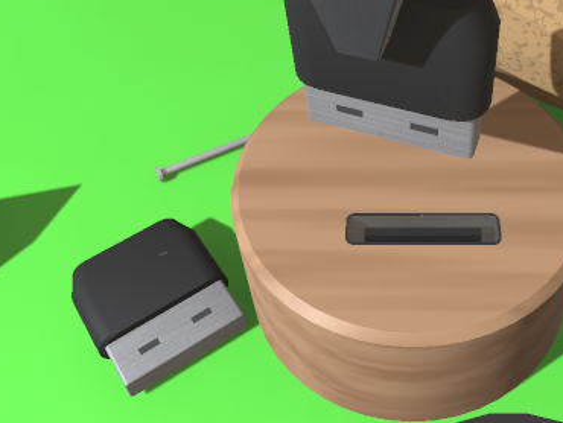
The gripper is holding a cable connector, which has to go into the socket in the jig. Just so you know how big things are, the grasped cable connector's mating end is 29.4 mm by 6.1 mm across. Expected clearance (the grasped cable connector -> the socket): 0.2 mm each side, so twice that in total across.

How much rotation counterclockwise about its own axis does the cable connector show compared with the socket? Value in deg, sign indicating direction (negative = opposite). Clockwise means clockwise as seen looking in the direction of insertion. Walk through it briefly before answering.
Across its leading end, its midline runs from x=313, y=107 to x=476, y=147
Matched to the socket, that would run from x=307, y=128 to x=479, y=124
So it's rolled about 19° clockwise
Answer: -19

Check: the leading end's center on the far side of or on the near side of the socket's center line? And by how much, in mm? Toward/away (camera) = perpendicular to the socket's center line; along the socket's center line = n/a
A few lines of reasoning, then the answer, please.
Leading end at x=393, y=126, socket at x=422, y=228
Gap along the axis ≈ 31.5 mm
Pushed straight in, it lands at x=393, y=231
Its miss has a component of 3.3 px to the near side
Scale that way ≈ 4.14 px/mm
Offset = 3.3 / 4.14 = 0.8 mm
Answer: near side, 0.8 mm

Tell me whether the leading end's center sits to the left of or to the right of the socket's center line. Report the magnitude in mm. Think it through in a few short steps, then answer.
Leading end at x=393, y=126, socket at x=422, y=228
Gap along the axis ≈ 31.5 mm
Pushed straight in, it lands at x=393, y=231
Its miss has a component of 29.1 px left
Scale that way ≈ 5.0 px/mm
Offset = 29.1 / 5.0 = 5.8 mm
Answer: left, 5.8 mm

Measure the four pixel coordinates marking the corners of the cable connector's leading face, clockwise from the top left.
x=320, y=94, x=481, y=133, x=471, y=161, x=307, y=119

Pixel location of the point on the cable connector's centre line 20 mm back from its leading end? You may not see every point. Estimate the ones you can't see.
x=390, y=44

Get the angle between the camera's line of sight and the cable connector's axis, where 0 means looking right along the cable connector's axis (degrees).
39°

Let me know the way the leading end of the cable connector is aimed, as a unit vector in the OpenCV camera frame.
[0.06, 0.63, 0.77]

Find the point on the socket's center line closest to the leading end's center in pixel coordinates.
x=427, y=123

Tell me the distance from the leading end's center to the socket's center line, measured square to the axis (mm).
5.9 mm
